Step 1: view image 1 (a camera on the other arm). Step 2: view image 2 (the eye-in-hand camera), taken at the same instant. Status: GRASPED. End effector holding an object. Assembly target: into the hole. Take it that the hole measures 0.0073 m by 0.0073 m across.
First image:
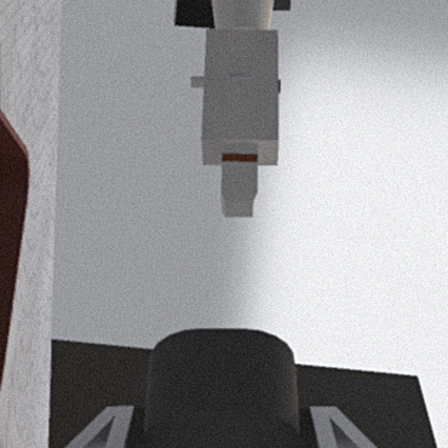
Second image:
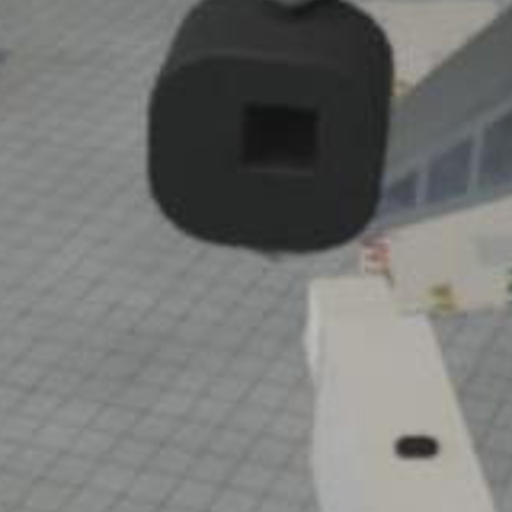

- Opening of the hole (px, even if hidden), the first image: (236, 367)
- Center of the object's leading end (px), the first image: (239, 209)
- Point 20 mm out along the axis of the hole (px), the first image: (235, 278)
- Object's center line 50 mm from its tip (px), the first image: (242, 10)
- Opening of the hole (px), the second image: (280, 139)
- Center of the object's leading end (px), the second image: (343, 301)
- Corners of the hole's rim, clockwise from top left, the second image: (246, 104), (318, 112), (313, 173), (243, 166)
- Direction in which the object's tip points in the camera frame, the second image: [-0.26, -0.49, 0.83]
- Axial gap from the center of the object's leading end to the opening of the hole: 0.0287 m
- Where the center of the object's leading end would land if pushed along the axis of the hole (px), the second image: (368, 144)
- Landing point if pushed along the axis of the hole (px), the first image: (240, 332)

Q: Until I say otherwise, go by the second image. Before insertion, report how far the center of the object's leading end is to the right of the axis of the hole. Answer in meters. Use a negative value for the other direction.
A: 0.0089

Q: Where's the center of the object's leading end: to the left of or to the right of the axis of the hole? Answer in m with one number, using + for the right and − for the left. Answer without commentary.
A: 0.0089

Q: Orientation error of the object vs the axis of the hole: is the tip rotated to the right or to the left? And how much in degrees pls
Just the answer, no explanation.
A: Left, 14 degrees

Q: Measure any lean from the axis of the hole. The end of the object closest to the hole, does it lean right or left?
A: It leans left.

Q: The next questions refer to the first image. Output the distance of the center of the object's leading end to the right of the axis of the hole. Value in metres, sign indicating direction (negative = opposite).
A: 0.0008

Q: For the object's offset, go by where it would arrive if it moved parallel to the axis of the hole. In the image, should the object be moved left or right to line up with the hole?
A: Left
